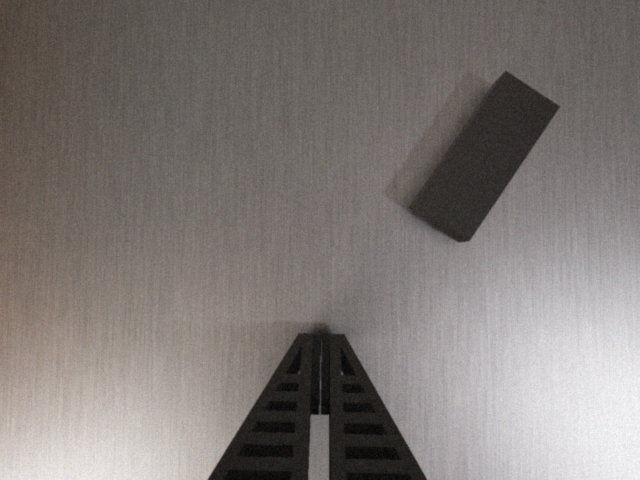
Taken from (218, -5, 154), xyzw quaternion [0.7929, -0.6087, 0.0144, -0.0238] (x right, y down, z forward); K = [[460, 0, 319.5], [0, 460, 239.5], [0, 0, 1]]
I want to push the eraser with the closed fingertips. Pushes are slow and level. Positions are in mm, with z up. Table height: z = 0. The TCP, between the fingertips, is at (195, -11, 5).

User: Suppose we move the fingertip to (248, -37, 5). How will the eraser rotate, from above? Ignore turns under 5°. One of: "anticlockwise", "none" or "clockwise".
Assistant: none
